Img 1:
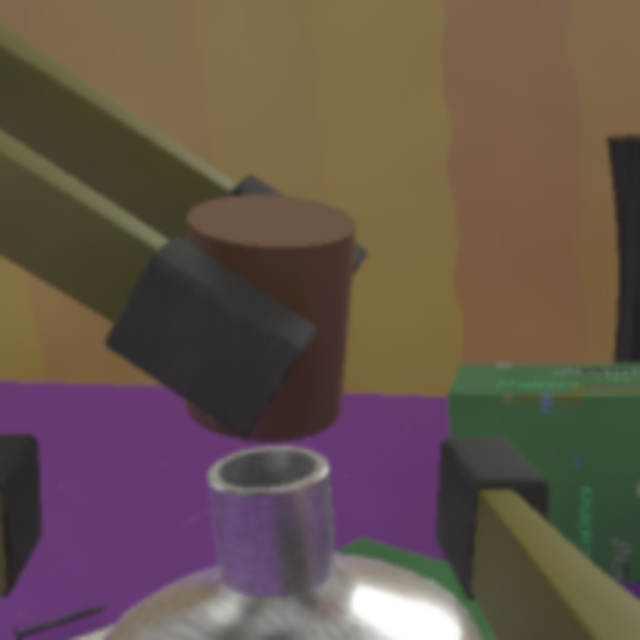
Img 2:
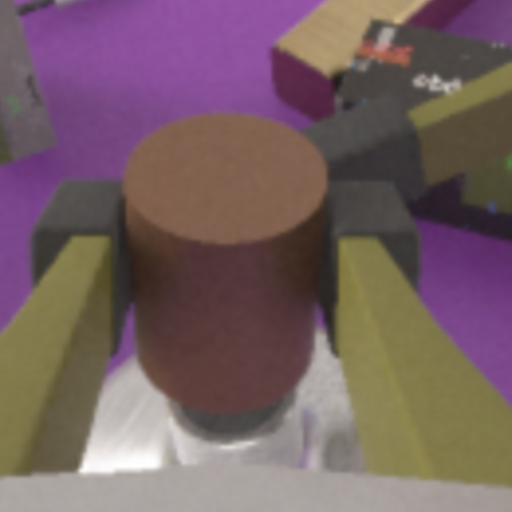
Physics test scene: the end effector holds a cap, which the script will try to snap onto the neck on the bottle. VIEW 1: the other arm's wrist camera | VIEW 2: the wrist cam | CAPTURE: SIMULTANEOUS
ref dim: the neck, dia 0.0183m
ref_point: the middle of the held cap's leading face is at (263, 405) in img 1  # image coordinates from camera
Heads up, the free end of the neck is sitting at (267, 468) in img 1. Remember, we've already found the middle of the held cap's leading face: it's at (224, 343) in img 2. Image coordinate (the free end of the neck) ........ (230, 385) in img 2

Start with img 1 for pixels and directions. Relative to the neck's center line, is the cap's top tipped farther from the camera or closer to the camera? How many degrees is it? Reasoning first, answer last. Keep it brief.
If it were straight, the cap would be seen about 71° from end-on
It's seen about 63° from end-on
Its top leans 71 - 63 = 8° closer to the camera, so its lower end points farther from the camera
=> Closer, 8°

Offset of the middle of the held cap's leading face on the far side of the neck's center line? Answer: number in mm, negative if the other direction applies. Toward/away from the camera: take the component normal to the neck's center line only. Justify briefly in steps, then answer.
Img 1: lower end at (263, 405), neck at (267, 468)
Img 2: lower end at (224, 343), neck at (230, 385)
Let g be the gap along the axis, d the offset away from img 1's camera, and s the offset to the right in img 1
s ≈ 0.3 mm
In img 1 it looks 9.2 mm out along the axis: 0.93 g + 0.38 d = 9.2
In img 2 it looks 0.2 mm across the axis (right is positive): -0.98 d - 0.18 s = 0.2
Solving: g = 10.0 mm, d = -0.3 mm
=> -0.3

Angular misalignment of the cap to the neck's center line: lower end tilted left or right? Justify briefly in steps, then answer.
Lower end at (263, 405)
20 mm back along its center line: (269, 277)
If it were straight, that would be at (249, 272)
The difference has a component of 19.0 px right
At about 7.13 px/mm, that's 19.0 / 7.13 = 2.7 mm
Its top leans asin(2.7 / 20) = 8° that way, so its lower end points left
=> Left

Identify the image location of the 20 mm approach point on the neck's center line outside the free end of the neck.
(254, 340)

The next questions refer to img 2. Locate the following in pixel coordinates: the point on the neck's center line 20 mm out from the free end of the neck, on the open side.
(216, 302)

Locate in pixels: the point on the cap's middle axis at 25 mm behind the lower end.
(225, 197)

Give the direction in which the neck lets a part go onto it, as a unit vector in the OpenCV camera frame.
[0.10, 0.65, 0.75]

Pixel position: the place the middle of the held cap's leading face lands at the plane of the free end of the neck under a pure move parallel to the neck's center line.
(231, 383)

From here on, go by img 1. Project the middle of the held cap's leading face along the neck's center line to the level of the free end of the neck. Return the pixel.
(269, 468)

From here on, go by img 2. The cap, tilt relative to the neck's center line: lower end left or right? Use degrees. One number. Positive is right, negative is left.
-7
